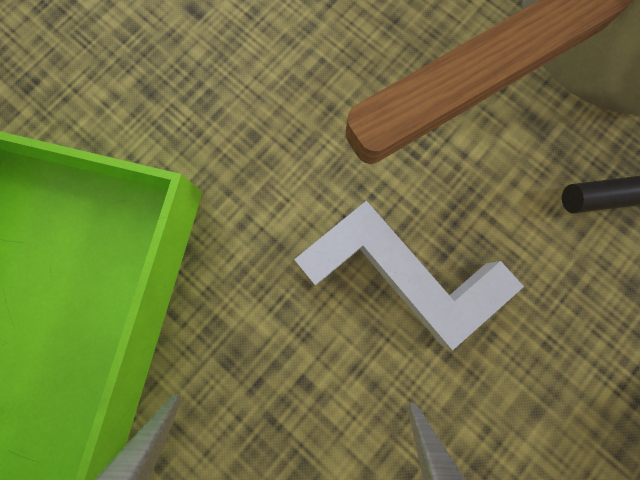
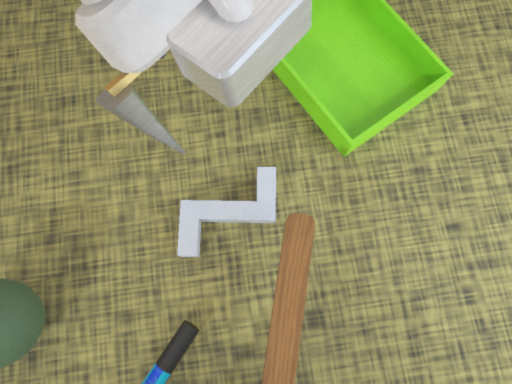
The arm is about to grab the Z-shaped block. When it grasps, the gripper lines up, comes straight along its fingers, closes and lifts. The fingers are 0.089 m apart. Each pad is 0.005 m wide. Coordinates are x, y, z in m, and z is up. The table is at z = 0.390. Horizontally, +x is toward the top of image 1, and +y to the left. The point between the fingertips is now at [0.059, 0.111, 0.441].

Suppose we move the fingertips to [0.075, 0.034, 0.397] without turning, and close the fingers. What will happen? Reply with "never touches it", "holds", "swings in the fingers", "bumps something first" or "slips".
slips

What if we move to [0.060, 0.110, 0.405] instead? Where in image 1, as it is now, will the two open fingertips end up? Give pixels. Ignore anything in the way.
[212, 374] and [391, 380]

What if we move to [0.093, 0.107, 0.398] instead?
[226, 306] and [393, 311]

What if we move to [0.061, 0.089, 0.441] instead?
[236, 393] and [464, 401]

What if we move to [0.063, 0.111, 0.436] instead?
[186, 383] and [404, 391]
